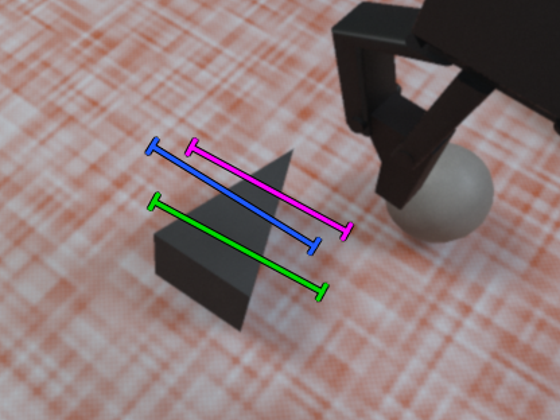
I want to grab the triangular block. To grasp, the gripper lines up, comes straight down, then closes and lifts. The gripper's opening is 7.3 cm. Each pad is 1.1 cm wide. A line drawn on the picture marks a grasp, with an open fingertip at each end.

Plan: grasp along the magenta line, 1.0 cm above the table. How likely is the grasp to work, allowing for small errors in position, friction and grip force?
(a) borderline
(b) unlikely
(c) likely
c
